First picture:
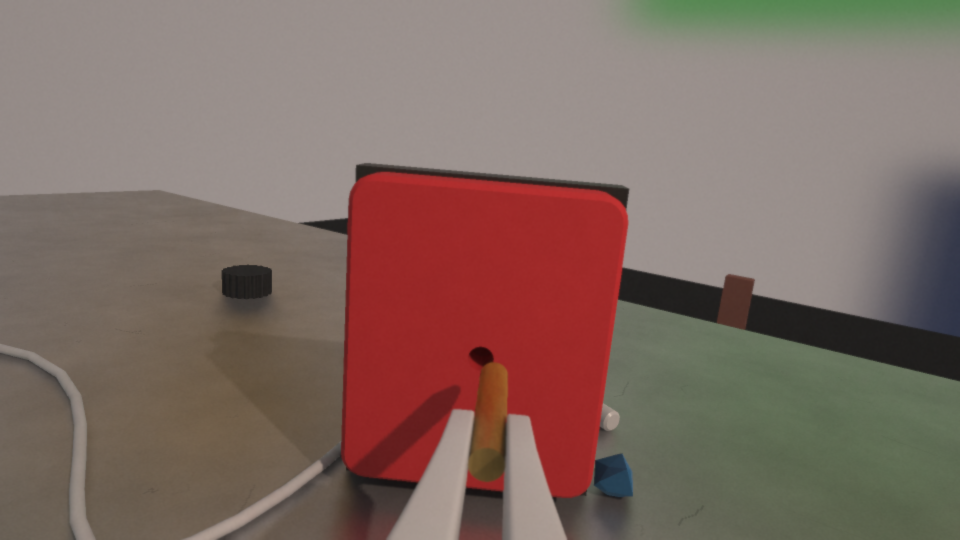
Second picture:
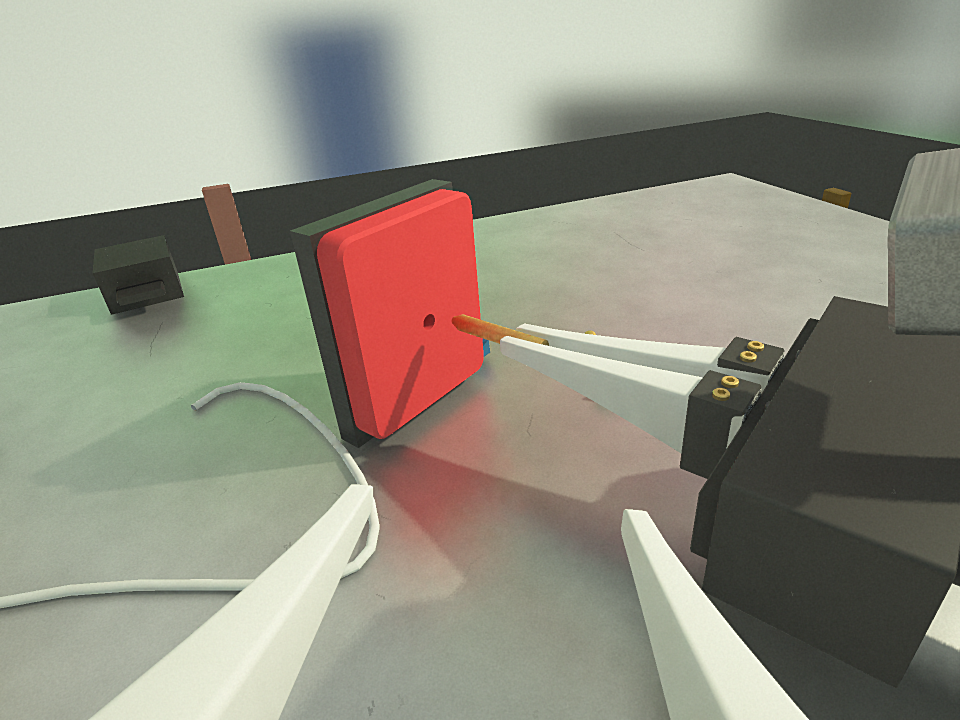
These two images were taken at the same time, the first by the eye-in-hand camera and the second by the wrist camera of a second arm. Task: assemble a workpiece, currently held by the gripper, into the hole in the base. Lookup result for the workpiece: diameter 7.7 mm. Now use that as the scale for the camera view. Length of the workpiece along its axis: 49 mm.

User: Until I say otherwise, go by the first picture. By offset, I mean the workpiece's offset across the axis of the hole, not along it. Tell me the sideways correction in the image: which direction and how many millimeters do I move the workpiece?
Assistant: Left, 4 mm
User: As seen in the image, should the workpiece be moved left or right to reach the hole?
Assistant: Left
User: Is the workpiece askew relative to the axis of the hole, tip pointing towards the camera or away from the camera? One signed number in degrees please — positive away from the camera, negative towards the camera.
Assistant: 0.0
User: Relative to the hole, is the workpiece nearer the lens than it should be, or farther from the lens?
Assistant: Nearer
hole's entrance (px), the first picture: (480, 358)
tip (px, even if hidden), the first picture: (494, 368)
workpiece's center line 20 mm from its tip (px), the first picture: (491, 400)
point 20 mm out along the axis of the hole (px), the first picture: (476, 386)
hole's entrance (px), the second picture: (429, 322)
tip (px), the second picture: (454, 320)
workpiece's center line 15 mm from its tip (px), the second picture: (479, 328)
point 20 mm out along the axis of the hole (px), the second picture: (461, 332)
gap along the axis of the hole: 12 mm
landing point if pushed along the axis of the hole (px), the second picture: (434, 314)
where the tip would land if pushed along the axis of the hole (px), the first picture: (495, 353)
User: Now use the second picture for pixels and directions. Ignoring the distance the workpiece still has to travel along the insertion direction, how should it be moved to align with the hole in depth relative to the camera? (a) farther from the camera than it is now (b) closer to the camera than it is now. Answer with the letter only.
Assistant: b
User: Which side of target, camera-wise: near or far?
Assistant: Far.
